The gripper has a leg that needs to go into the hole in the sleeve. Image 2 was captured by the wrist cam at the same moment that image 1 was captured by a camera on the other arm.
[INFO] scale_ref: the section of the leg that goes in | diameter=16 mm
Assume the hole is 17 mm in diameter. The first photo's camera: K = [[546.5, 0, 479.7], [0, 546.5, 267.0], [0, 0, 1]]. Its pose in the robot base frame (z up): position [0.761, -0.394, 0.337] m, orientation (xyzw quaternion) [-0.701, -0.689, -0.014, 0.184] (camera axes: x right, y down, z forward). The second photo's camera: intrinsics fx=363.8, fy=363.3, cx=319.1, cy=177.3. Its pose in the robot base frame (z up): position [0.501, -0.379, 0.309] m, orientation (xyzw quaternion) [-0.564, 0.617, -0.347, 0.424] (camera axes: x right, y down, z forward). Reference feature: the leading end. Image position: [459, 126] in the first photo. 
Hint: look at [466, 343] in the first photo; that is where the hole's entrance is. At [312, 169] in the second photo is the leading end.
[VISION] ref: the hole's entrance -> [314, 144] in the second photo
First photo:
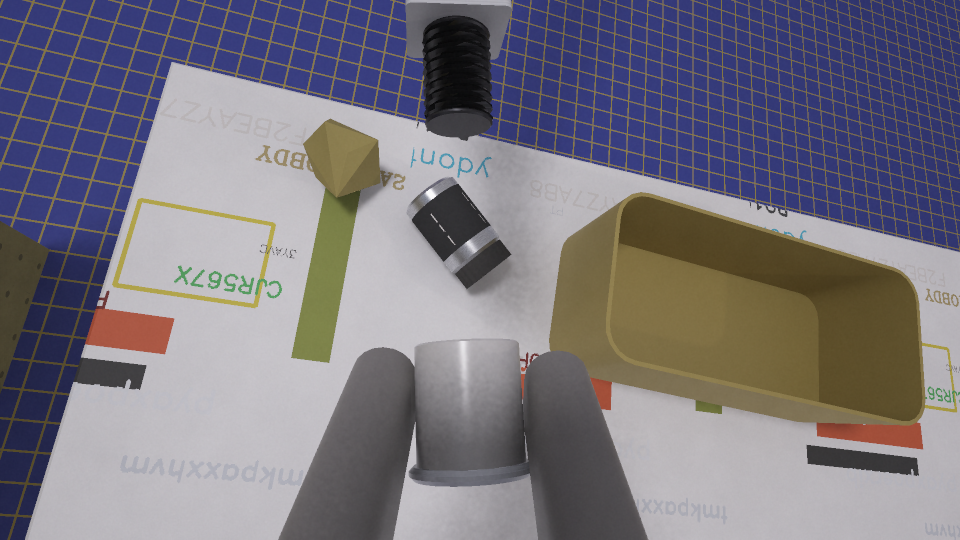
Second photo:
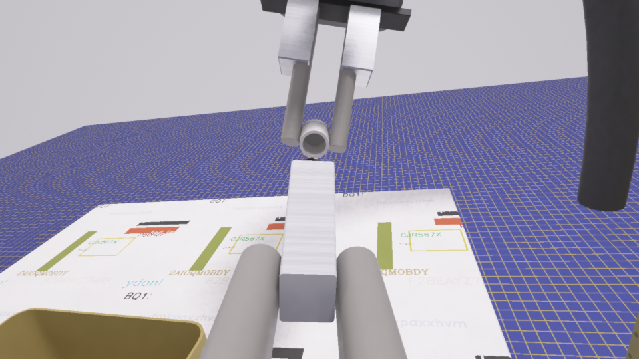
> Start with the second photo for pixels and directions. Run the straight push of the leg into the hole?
Not yet. Tilt the leg's rear end 6° to the far side, pivoting on its leading end. Then slide it straight in.
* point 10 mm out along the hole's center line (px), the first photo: [464, 296]
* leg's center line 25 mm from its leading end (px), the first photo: [455, 23]
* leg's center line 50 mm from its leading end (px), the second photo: [311, 199]
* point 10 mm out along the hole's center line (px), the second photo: [314, 148]
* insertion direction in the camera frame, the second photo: [0.00, -0.39, 0.92]
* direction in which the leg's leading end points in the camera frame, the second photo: [-0.01, -0.30, 0.95]
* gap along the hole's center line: 49.3 mm
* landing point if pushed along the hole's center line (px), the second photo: [313, 144]
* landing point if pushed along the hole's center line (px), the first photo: [468, 343]
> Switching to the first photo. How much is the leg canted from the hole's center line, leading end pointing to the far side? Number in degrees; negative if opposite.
6
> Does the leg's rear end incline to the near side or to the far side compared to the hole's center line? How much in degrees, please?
near side, 6°
